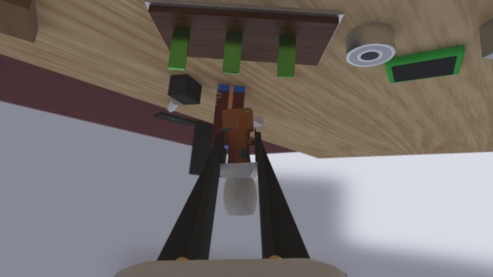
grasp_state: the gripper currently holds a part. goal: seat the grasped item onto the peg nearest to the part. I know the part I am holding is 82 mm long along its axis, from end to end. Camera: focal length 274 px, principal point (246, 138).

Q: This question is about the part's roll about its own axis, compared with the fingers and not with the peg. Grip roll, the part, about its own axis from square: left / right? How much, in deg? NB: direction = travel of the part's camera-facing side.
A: Left, 13°
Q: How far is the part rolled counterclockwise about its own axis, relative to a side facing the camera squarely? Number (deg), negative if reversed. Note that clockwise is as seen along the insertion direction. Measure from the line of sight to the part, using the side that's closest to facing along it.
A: 15
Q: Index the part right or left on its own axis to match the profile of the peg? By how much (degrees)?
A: Right, 13°
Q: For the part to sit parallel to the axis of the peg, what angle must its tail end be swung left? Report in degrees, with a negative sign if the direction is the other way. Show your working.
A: Leading end at (237, 110)
50 mm back along its center line: (239, 172)
If it were straight, that would be at (232, 172)
The difference has a component of 7.4 px right
At about 1.29 px/mm, that's 7.4 / 1.29 = 5.7 mm
Its tail end leans asin(5.7 / 50) = 7° that way, so its leading end points left
Answer: 7
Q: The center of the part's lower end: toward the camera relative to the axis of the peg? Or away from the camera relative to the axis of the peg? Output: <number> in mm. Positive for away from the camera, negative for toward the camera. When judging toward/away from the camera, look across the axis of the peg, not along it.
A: 4.8
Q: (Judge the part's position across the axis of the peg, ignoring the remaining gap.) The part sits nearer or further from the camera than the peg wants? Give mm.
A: Further, 4.8 mm.
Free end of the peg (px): (230, 73)
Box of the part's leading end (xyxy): [222, 107, 253, 113]
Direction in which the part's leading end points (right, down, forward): [-0.03, -0.99, 0.15]
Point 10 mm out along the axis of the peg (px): (229, 84)
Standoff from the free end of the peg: 29.1 mm
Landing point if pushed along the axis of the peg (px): (240, 76)
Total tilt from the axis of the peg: 7°
